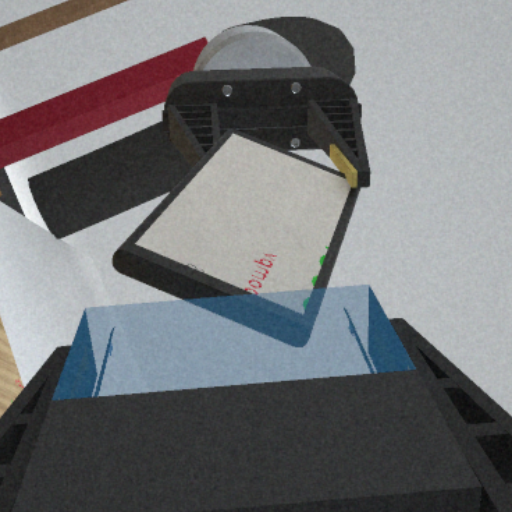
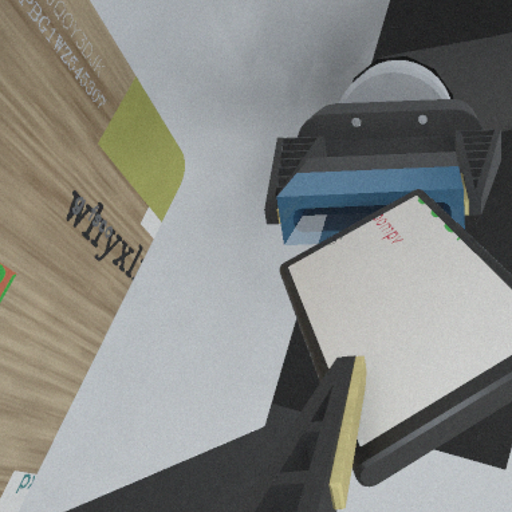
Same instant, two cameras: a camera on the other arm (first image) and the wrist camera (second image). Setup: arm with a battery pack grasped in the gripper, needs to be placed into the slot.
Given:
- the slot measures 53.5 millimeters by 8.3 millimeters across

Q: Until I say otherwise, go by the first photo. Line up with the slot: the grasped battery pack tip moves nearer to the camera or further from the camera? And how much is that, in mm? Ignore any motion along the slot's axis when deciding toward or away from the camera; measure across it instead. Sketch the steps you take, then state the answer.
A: Leading end at [208, 300], slot at [230, 330]
Gap along the axis ≈ 15.2 mm
Pushed straight in, it lands at [209, 329]
Its miss has a component of 2.4 px nearer to the camera
Scale that way ≈ 3.98 px/mm
Offset = 2.4 / 3.98 = 0.6 mm
Final answer: further, 0.6 mm
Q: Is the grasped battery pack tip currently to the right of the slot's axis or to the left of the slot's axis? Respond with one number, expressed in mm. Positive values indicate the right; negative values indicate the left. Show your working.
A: Leading end at [208, 300], slot at [230, 330]
Gap along the axis ≈ 15.2 mm
Pushed straight in, it lands at [209, 329]
Its miss has a component of 21.3 px to the left
Scale that way ≈ 4.48 px/mm
Offset = 21.3 / 4.48 = 4.8 mm
Final answer: -4.8
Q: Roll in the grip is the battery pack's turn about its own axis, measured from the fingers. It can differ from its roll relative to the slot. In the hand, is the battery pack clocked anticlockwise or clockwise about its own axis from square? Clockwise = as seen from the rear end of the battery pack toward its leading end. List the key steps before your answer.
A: Across its leading end, its midline runs from [114, 260] to [304, 340]
Square in the fingers, that would run from [113, 287] to [310, 314]
So it's rolled about 18° anticlockwise
Final answer: anticlockwise
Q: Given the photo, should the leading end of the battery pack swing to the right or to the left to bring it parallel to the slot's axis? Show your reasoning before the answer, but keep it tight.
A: Leading end at [208, 300]
50 mm back along its center line: [260, 214]
If it were straight, that would be at [207, 232]
The difference has a component of 53.5 px to the right
At about 3.26 px/mm, that's 53.5 / 3.26 = 16.4 mm
Its rear end leans asin(16.4 / 50) = 19° that way, so its leading end points to the left
Final answer: right
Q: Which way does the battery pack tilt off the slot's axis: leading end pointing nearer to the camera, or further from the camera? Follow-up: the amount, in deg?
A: further, 7°
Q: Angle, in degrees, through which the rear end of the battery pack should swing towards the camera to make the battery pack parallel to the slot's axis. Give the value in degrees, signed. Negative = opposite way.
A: -7
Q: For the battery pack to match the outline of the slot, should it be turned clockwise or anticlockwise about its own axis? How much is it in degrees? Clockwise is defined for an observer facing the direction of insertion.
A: clockwise, 22°
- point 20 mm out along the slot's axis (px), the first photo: [227, 293]
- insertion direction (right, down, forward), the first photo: [0.05, 0.43, -0.90]
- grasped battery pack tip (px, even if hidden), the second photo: [354, 233]
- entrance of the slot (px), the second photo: [372, 217]
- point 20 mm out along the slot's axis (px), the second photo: [367, 235]
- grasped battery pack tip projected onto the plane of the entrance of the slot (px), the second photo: [359, 220]
